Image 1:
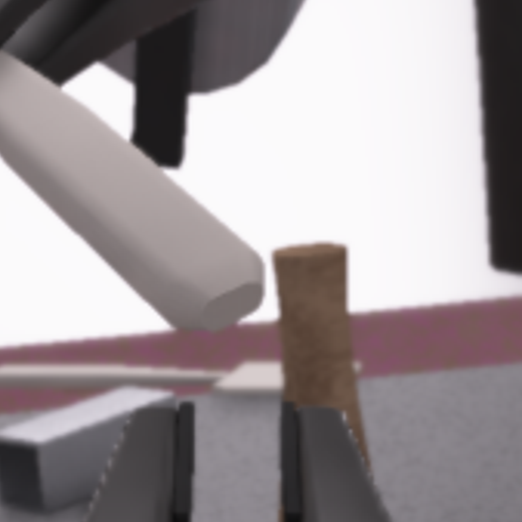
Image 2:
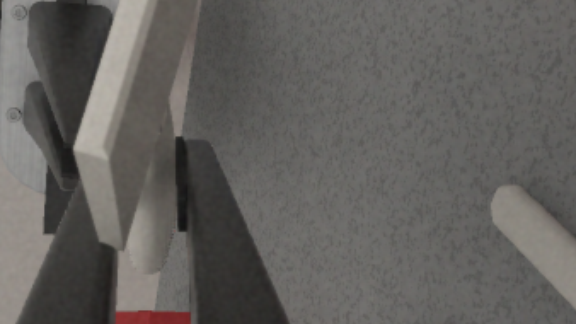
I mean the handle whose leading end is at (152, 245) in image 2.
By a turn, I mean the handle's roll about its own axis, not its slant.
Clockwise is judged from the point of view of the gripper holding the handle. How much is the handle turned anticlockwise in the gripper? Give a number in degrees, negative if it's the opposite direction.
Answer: -15.9
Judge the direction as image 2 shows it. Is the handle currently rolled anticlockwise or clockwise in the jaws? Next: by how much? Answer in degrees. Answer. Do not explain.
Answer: clockwise, 15.9°
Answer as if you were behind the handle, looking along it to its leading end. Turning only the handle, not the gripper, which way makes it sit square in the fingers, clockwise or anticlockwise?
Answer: anticlockwise
